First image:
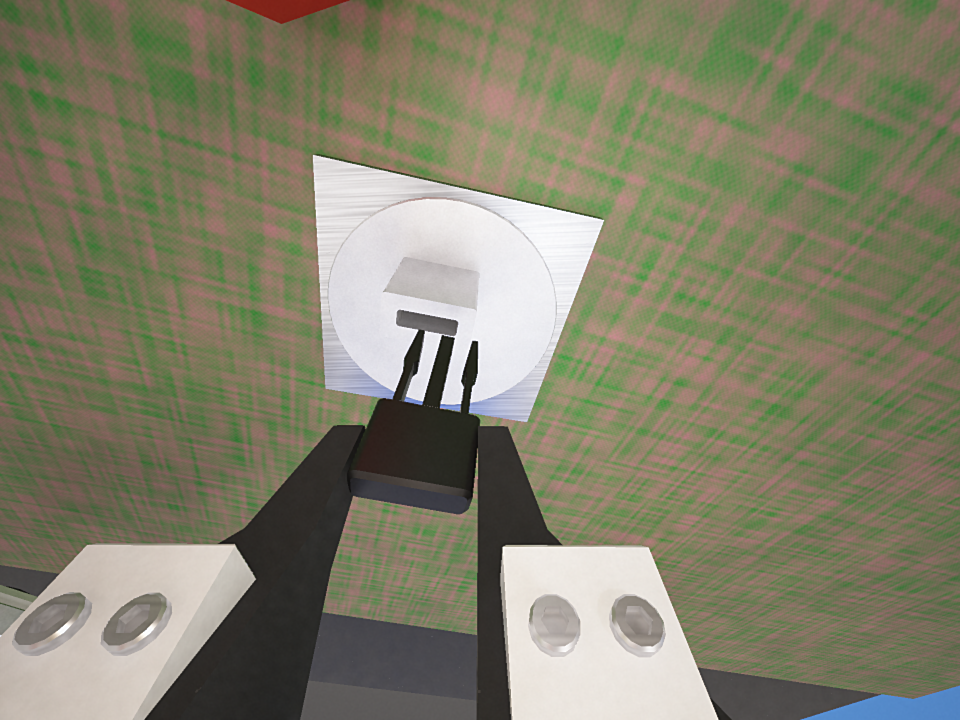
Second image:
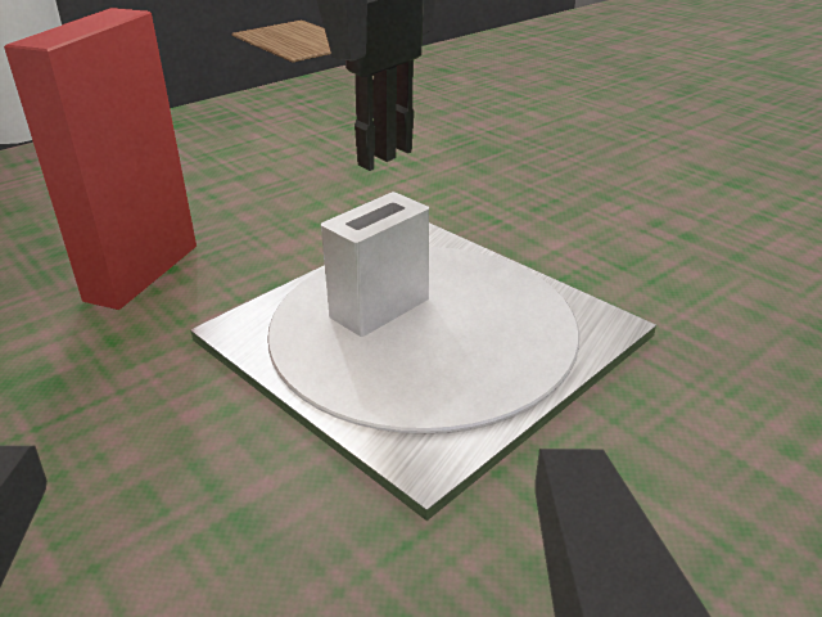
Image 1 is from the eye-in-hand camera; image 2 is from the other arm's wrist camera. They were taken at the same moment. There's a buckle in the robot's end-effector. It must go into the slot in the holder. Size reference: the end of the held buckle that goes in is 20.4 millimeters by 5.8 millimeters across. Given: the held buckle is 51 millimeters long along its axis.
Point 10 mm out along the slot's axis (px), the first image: (422, 338)

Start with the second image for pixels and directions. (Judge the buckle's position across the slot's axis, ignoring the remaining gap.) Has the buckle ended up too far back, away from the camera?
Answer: Yes
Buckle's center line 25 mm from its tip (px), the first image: (432, 401)

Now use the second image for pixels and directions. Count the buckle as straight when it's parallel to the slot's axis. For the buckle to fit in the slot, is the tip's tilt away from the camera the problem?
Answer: Yes
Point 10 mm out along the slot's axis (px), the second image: (374, 186)
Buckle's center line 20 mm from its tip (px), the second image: (384, 97)
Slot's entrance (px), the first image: (427, 323)
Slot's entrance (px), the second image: (375, 215)
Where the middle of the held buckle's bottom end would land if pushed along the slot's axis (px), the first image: (452, 318)
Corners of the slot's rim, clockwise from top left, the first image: (396, 308), (459, 320), (455, 336), (395, 325)
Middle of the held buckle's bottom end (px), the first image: (447, 342)
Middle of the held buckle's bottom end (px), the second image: (385, 158)

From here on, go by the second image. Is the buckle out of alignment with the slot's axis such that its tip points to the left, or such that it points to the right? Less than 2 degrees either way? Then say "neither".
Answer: neither

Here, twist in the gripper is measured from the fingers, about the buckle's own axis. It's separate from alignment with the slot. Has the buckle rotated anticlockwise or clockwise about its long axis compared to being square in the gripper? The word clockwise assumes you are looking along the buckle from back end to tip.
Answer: Clockwise

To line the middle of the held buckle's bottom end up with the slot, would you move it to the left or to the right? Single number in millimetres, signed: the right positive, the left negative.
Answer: -3.6

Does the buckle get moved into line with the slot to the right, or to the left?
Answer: left
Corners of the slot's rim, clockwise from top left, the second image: (343, 223), (392, 201), (407, 208), (357, 230)
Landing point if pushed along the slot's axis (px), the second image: (386, 203)
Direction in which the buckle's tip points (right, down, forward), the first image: [0.08, -0.62, 0.78]
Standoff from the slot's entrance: 15.7 mm

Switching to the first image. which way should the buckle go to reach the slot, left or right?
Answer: left

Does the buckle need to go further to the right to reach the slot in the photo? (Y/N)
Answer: N

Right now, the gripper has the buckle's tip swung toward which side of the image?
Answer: Right
